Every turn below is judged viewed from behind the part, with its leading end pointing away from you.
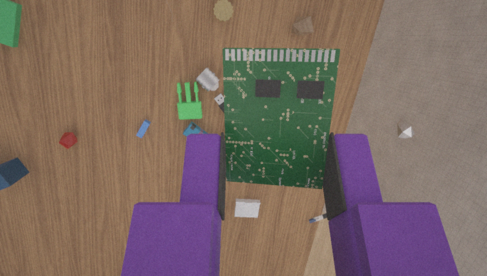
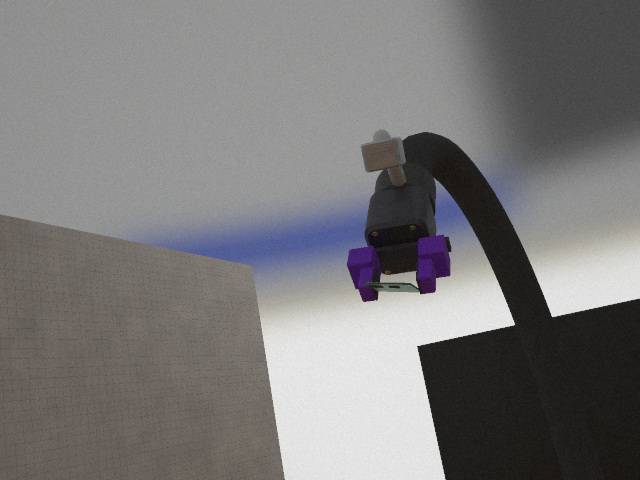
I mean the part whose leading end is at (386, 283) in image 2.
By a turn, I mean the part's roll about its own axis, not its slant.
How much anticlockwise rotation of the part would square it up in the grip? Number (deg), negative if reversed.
-9
